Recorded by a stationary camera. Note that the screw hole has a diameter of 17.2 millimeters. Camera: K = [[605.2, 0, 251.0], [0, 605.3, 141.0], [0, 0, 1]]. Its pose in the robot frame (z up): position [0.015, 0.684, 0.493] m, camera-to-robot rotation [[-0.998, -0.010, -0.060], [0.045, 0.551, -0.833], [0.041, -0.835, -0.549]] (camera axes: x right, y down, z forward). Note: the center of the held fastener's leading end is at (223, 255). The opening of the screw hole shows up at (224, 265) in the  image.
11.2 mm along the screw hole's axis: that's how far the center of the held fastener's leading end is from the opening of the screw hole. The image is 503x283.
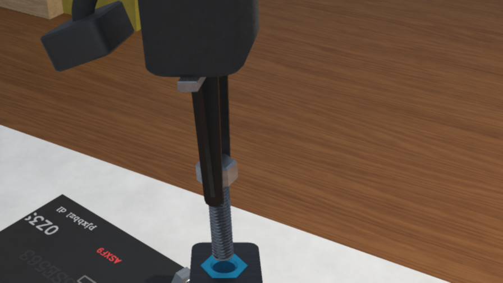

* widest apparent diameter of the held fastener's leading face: 19 px
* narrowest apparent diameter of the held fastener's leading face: 11 px
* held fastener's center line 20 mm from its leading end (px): (221, 232)
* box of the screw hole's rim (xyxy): [212, 258, 235, 271]
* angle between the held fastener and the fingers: 0 deg
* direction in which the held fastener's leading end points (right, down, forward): [0.04, 0.91, 0.42]
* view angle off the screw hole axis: 56 deg
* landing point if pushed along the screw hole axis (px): (223, 268)
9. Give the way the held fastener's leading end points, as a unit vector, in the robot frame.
[-0.08, 0.15, -0.99]
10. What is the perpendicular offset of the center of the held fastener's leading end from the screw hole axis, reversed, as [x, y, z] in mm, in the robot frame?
[-0.9, -3.9, -0.8]
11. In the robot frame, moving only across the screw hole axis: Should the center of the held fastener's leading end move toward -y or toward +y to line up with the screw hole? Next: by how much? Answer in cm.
0.4 cm -y
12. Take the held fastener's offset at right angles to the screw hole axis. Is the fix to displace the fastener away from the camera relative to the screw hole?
Yes
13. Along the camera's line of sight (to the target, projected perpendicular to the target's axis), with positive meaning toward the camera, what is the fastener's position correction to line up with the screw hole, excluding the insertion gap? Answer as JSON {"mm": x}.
{"mm": -4}
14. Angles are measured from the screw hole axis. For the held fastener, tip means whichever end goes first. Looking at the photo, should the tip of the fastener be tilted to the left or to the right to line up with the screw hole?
To the left.
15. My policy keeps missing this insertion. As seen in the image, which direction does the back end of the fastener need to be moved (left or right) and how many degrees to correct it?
Right, 4 degrees
